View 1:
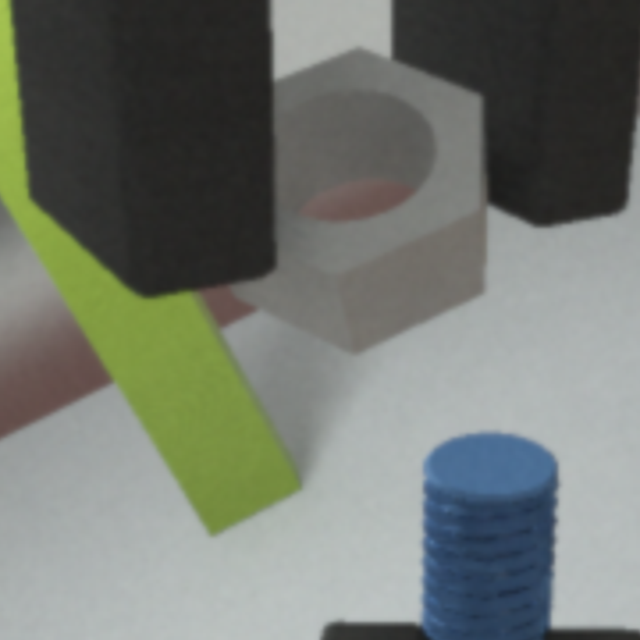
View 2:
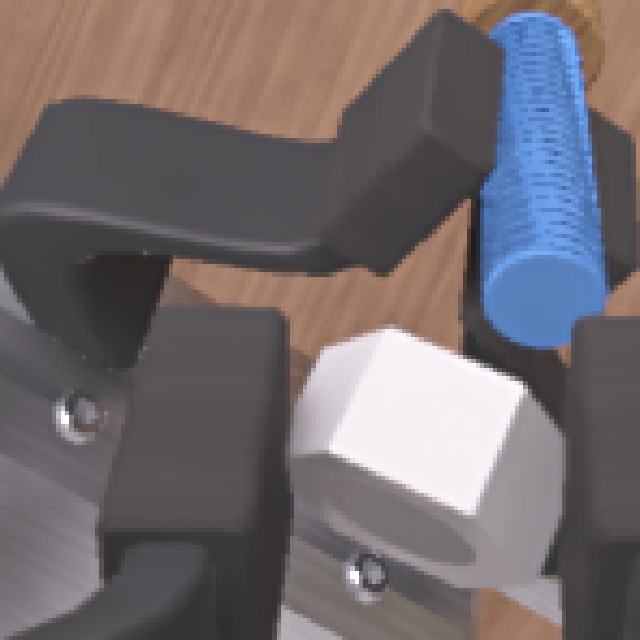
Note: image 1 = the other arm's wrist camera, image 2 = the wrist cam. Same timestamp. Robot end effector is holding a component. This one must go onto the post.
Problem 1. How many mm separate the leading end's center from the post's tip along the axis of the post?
16 mm
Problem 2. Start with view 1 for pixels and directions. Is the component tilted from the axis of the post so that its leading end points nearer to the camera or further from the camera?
further
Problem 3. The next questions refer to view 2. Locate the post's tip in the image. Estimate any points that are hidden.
(544, 302)
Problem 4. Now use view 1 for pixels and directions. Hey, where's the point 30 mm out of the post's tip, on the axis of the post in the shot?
(505, 35)
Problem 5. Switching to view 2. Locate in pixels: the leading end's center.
(451, 400)
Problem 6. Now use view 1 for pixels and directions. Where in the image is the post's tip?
(491, 461)
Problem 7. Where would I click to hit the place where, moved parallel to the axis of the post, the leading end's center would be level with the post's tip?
(368, 458)
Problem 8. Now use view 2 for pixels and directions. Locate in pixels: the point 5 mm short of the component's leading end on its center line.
(420, 471)
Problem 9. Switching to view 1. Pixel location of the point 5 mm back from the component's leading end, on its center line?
(355, 191)
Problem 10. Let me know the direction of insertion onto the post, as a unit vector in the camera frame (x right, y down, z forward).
[-0.04, 0.92, 0.38]
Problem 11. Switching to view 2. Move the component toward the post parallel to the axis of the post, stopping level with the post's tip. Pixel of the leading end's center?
(455, 244)
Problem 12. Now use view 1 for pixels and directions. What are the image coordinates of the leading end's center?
(365, 240)
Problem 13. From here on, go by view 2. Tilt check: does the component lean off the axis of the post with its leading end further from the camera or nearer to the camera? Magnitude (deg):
25° nearer
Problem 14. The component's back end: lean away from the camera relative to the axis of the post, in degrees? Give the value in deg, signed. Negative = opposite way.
25
